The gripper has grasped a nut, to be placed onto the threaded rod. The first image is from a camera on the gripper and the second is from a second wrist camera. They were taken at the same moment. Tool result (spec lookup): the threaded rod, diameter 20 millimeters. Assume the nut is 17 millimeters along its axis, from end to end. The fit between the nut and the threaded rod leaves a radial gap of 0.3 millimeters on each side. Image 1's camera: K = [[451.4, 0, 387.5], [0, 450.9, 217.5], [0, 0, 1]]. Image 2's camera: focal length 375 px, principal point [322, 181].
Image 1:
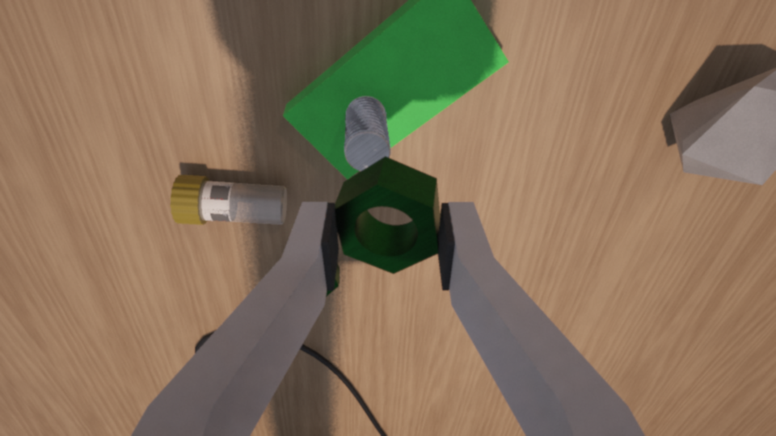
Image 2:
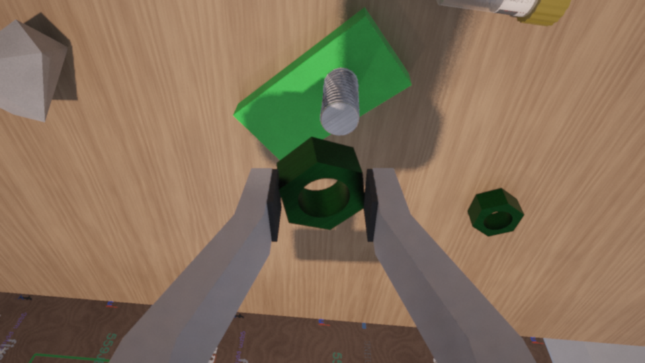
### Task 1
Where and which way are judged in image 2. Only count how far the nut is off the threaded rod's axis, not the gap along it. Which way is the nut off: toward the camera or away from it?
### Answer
Away from the camera, 2 mm.
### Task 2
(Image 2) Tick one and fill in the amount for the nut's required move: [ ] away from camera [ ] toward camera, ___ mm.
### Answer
Toward camera, 2 mm
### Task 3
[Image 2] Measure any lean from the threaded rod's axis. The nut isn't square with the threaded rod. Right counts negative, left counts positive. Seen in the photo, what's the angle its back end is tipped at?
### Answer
-11.6°
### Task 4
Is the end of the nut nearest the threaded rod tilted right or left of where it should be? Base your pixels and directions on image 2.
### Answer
left
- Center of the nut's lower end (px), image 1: [393, 201]
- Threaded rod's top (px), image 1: [367, 153]
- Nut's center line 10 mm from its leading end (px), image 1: [389, 219]
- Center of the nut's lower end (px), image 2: [318, 171]
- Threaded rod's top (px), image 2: [339, 120]
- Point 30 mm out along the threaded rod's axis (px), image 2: [337, 157]
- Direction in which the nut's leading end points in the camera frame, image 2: [-0.14, -0.64, 0.75]
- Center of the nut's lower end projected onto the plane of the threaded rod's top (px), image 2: [323, 122]
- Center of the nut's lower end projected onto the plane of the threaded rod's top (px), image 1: [386, 149]
